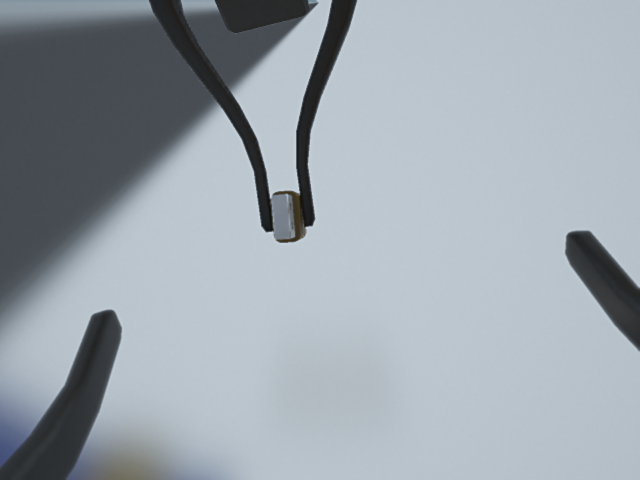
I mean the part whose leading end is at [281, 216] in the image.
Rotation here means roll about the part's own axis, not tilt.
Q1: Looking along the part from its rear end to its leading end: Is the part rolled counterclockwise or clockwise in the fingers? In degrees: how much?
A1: Counterclockwise, 3 degrees

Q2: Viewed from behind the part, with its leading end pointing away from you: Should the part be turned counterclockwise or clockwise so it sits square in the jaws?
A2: Clockwise

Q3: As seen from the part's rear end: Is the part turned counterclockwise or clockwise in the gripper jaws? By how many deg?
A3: Counterclockwise, 3 degrees

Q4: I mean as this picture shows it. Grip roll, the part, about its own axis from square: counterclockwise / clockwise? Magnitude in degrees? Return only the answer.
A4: Clockwise, 3 degrees

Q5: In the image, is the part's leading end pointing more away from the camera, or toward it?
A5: Toward
